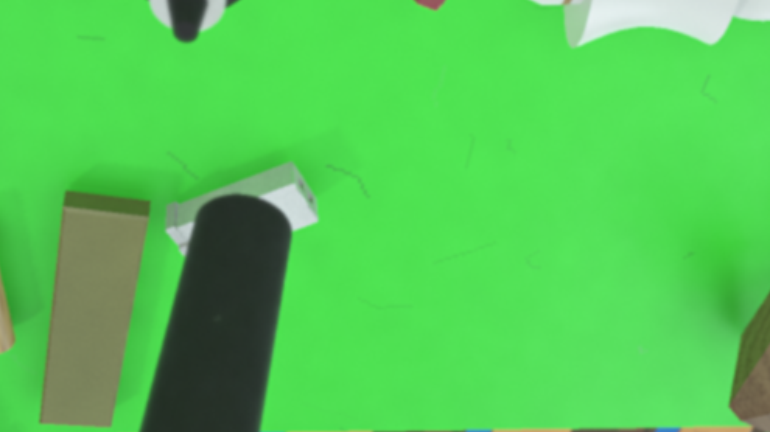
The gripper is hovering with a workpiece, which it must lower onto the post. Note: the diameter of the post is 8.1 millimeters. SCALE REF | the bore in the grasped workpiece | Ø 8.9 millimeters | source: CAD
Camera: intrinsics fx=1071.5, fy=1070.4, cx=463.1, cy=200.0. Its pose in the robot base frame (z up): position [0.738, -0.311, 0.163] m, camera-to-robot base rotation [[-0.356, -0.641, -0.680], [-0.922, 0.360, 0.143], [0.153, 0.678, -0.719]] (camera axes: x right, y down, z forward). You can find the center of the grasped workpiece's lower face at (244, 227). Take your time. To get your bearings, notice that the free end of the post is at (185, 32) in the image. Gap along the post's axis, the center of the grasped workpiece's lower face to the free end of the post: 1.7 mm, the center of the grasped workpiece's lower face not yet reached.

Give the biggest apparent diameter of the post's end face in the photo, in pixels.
26 px

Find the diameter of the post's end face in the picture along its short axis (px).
21 px

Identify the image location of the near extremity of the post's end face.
(185, 21)

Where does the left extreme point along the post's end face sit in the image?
(172, 31)

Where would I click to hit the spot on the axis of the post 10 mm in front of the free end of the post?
(182, 95)

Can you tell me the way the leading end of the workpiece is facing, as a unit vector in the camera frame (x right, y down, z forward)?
[0.00, -0.68, 0.73]

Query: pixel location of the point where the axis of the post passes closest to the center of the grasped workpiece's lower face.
(185, 42)

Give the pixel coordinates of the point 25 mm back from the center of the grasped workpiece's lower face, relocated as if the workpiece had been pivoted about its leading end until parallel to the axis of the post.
(245, 411)

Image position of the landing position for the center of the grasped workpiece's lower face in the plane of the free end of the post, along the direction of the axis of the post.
(243, 217)

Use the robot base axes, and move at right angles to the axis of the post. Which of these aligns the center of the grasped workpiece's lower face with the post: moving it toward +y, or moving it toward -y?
-y

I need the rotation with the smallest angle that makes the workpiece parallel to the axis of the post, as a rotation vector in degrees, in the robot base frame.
[8, -3, 0]

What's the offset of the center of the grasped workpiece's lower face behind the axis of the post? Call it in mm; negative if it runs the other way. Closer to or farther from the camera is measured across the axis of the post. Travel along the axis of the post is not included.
24.4

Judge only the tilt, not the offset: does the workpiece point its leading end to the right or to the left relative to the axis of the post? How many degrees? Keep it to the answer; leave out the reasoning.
right, 9°

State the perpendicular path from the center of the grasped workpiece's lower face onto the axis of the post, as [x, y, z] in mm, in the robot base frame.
[24.2, -7.1, 0.0]

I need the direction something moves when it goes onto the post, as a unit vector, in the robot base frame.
[0.00, 0.00, -1.00]

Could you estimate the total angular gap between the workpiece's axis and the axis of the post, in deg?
9°
